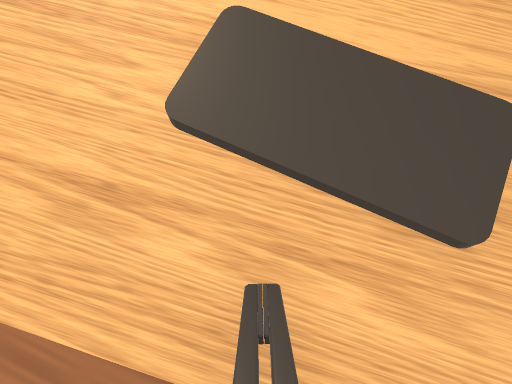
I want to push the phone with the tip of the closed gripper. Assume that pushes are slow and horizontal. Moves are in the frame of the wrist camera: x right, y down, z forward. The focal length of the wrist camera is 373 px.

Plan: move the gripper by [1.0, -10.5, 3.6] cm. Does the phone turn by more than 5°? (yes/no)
yes
